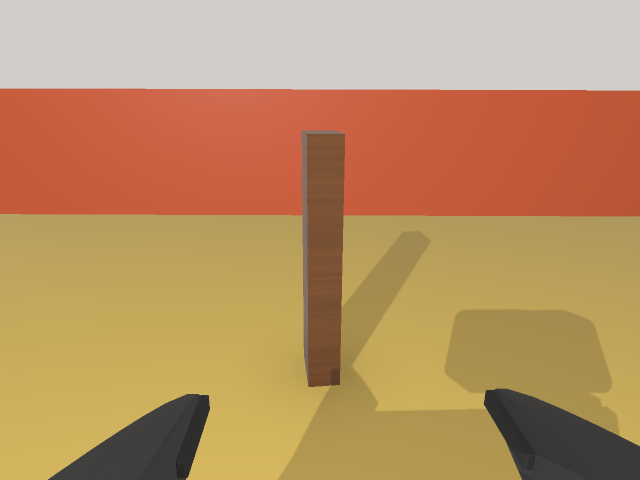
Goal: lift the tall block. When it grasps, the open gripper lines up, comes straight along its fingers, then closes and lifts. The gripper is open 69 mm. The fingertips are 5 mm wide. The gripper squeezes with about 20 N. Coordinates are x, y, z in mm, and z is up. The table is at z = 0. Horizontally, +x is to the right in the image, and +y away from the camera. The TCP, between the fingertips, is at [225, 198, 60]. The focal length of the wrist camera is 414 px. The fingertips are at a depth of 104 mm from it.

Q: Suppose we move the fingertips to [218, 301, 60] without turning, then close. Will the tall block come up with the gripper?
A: Yes
